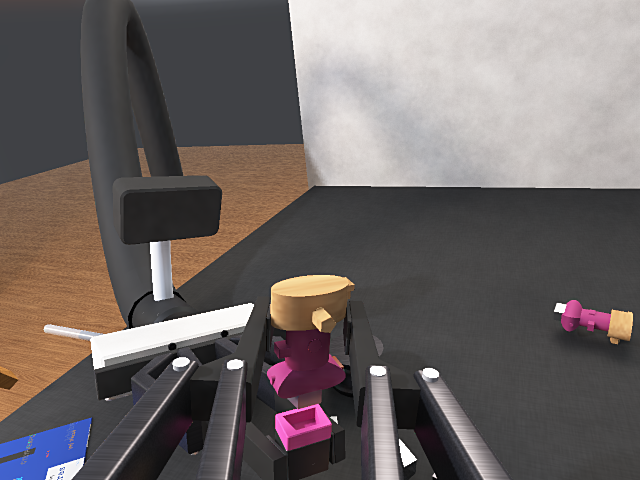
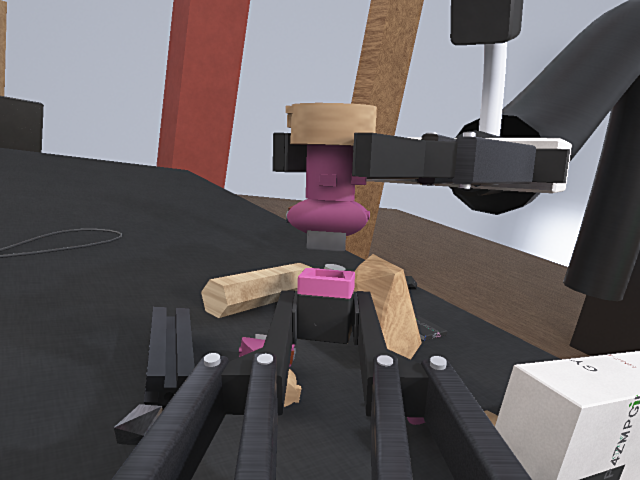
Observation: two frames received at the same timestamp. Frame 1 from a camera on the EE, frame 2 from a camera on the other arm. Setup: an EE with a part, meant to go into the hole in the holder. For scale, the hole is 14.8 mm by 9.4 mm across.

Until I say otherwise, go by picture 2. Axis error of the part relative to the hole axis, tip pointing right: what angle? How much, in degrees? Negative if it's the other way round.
0.0
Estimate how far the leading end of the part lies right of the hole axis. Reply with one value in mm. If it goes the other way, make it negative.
-0.2
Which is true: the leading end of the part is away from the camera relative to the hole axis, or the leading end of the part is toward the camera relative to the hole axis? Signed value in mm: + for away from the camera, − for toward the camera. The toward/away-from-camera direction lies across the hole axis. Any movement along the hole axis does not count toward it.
+0.1
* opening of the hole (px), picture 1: (303, 419)
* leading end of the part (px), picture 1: (305, 399)
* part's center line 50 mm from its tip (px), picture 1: (310, 286)
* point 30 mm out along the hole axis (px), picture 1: (306, 356)
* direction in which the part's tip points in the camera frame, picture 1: [-0.06, 0.94, 0.34]
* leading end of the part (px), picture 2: (327, 248)
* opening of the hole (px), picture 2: (327, 273)
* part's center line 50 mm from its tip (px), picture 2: (333, 107)
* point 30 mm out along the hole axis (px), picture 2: (330, 192)
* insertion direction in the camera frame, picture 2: [-0.04, 0.98, 0.18]
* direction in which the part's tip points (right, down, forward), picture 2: [-0.04, 0.98, 0.18]
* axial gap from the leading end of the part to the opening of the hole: 9.5 mm
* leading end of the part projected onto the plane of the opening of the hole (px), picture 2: (326, 273)
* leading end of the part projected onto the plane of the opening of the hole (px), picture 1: (304, 419)
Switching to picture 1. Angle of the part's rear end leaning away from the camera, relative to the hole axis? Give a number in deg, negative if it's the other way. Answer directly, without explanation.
0.0
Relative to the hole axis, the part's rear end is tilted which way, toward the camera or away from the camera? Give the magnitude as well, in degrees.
0.0 degrees
